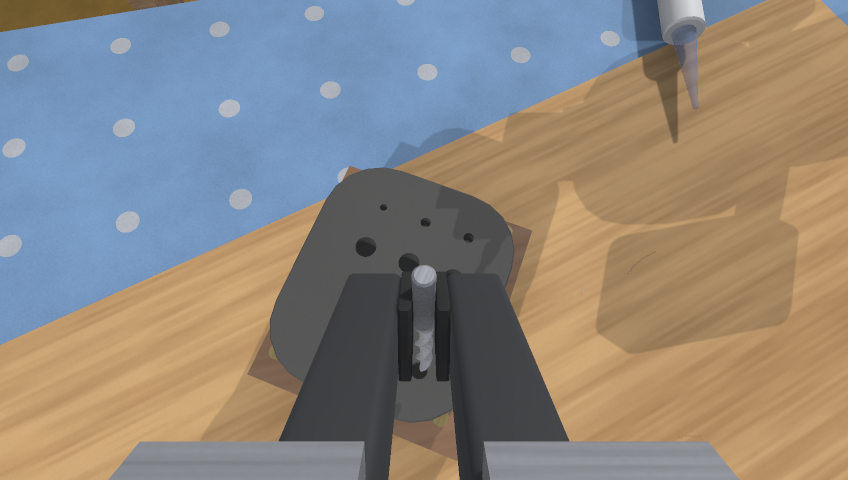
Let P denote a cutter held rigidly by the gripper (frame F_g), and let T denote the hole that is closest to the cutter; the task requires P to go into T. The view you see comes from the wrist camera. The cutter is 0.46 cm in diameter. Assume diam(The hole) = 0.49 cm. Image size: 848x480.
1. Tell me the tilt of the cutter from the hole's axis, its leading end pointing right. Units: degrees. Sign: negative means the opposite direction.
1
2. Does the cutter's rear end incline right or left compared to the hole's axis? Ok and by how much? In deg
1 deg left
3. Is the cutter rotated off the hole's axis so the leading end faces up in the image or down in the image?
down
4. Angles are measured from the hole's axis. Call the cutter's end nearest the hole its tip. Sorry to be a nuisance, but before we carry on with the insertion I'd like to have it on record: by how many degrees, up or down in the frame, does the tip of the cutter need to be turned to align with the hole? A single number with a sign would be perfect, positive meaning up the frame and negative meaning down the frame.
+10°
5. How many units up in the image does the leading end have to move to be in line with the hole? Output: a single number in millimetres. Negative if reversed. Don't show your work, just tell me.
-1
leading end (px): (423, 364)
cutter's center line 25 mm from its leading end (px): (423, 334)
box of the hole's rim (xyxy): [410, 362, 427, 379]
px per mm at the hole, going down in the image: 3.4
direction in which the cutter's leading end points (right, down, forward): [0.00, 0.50, 0.86]
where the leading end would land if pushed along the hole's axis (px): (423, 366)
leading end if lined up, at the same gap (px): (419, 368)
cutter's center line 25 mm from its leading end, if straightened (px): (426, 353)
